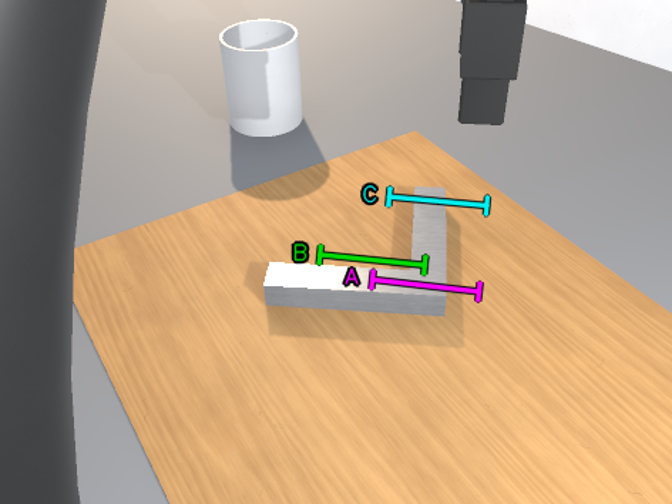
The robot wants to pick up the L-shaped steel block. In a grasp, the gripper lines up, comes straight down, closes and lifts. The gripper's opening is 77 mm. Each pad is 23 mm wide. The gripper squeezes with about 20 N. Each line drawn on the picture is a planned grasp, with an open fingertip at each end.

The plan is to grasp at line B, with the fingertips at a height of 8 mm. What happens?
A finger hits the L-shaped steel block on the way in.
